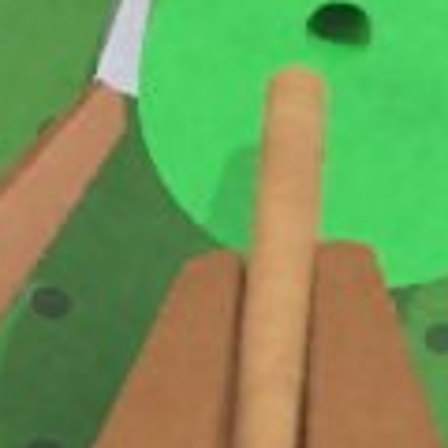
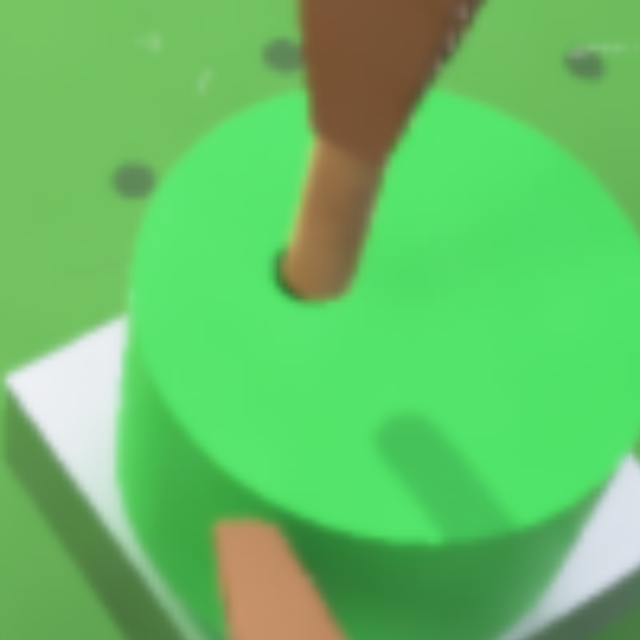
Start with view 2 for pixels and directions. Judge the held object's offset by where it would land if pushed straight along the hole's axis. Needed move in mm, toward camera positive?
-4 mm
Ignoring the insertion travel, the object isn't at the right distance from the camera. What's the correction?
Move it farther from the camera.
